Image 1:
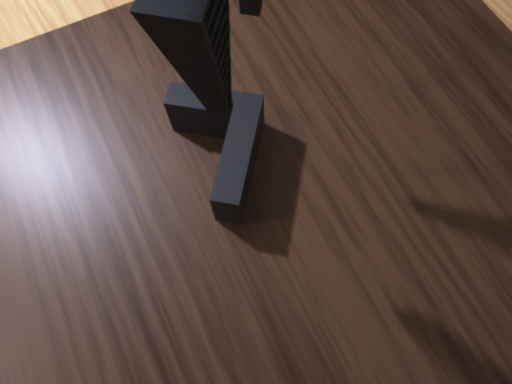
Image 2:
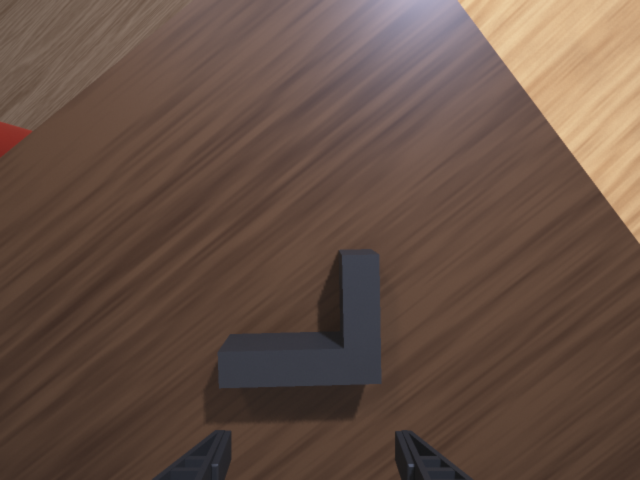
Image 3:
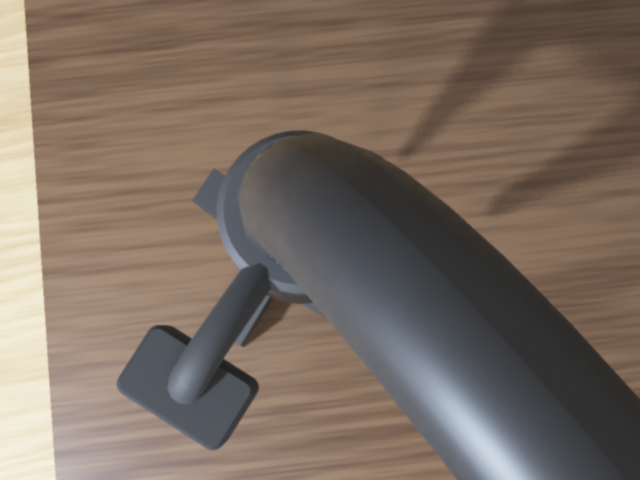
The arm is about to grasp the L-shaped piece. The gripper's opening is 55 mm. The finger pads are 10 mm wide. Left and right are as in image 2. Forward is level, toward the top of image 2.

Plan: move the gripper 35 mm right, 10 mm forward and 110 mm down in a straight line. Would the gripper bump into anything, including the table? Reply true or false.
true
